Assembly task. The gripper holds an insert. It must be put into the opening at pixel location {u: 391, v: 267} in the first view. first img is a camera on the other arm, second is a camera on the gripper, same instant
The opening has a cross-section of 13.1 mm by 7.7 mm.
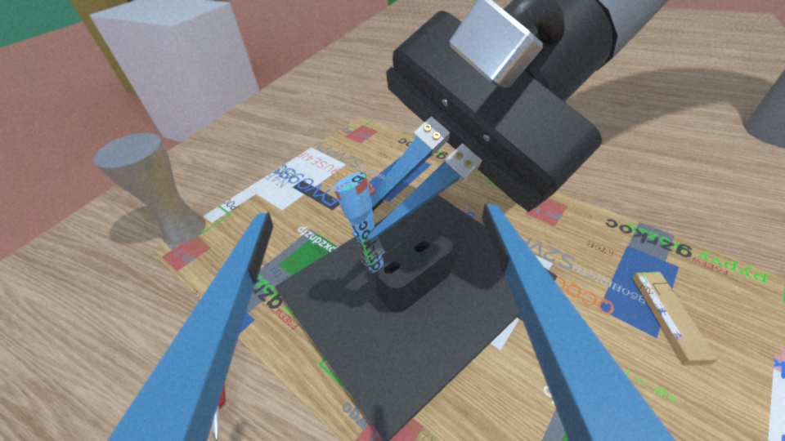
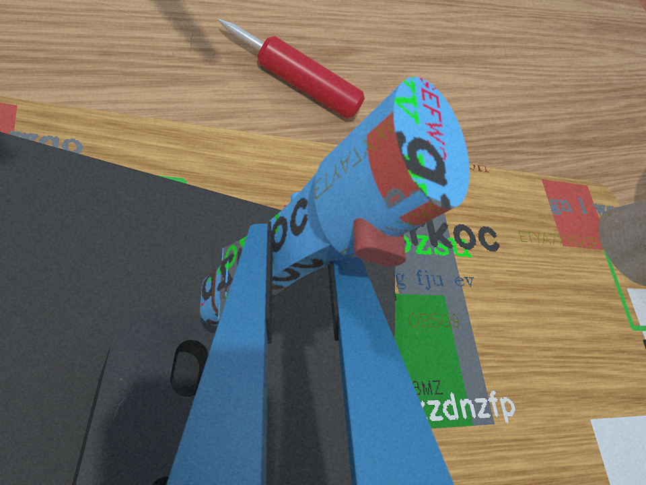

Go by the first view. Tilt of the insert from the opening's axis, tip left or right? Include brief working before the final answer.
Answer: Tip at [376, 267]
50 mm back along its center line: [358, 209]
If it were straight, that would be at [369, 216]
The difference has a component of 10.2 px left
At about 1.67 px/mm, that's 10.2 / 1.67 = 6.1 mm
Its rear end leans asin(6.1 / 50) = 7° that way, so its tip points right
Answer: Right
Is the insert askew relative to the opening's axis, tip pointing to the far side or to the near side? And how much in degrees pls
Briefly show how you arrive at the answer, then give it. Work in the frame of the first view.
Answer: Tip at [376, 267]
50 mm back along its center line: [358, 209]
If it were straight, that would be at [369, 216]
The difference has a component of 9.6 px to the far side
At about 1.16 px/mm, that's 9.6 / 1.16 = 8.3 mm
Its rear end leans asin(8.3 / 50) = 10° that way, so its tip points to the near side
Answer: 10° to the near side
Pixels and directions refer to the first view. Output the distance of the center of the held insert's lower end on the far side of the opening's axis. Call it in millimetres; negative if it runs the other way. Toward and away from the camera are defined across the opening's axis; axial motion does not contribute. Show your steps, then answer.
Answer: The first view: tip at [376, 267], opening at [391, 267]
The second view: tip at [213, 300], opening at [189, 367]
Let g be the gap along the axis, d the offset away from the first view's camera, and s the offset to the right in the first view
s ≈ -10.7 mm
In the first view it looks 1.5 mm out along the axis: 0.6 g + 0.8 d + 0.03 s = 1.5
In the second view it looks -4.8 mm across the axis (right is positive): 0.99 d - 0.12 s = -4.8
Solving: g = 11.2 mm, d = -6.1 mm
Answer: -6.1
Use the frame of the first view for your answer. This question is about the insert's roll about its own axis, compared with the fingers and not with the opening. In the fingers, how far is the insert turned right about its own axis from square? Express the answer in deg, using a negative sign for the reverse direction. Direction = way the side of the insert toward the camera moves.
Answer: -2
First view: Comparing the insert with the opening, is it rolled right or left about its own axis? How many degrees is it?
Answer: 5° right
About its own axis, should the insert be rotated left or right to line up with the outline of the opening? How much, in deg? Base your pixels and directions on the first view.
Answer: 5° left
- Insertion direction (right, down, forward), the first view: [0.05, 0.70, 0.72]
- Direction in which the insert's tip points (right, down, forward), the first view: [0.19, 0.78, 0.59]
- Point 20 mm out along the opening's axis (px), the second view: [210, 340]
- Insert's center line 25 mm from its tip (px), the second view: [270, 258]
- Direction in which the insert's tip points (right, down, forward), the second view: [-0.57, 0.39, 0.72]
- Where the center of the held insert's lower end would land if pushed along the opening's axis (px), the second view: [202, 317]
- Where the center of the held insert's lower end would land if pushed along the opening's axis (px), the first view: [377, 276]
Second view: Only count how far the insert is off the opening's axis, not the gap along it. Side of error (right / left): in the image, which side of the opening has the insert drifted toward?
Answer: Right
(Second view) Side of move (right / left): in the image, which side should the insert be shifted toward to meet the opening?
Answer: Left
